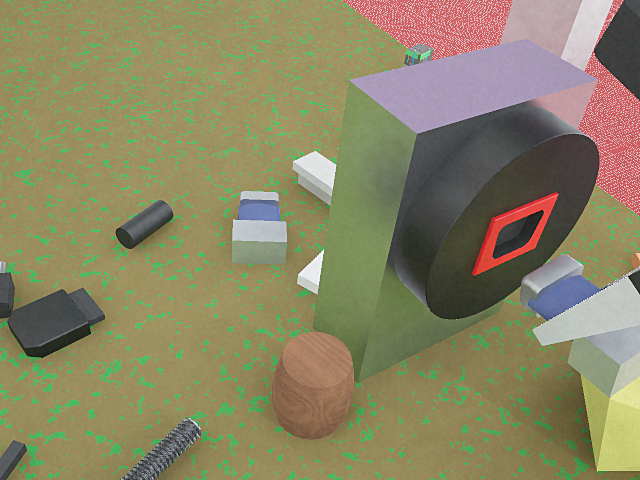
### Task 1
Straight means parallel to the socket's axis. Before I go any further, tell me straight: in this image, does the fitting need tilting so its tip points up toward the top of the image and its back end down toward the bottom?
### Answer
Yes
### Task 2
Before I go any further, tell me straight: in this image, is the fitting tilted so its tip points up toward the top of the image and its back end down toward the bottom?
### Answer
No
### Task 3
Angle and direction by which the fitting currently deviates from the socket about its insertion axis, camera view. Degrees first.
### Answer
9.5° counterclockwise
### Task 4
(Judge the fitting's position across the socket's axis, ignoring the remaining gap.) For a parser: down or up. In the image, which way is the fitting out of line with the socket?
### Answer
down
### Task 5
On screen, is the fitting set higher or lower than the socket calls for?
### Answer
lower
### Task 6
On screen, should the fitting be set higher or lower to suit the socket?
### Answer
higher
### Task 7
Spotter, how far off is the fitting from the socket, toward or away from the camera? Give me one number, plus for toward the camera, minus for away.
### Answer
+10.7 mm
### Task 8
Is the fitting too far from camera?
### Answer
No
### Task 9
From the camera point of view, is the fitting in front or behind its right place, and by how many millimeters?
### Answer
In front, 10.7 mm
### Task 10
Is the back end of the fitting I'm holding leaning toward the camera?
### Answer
Yes.
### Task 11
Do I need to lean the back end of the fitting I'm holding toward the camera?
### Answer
No.
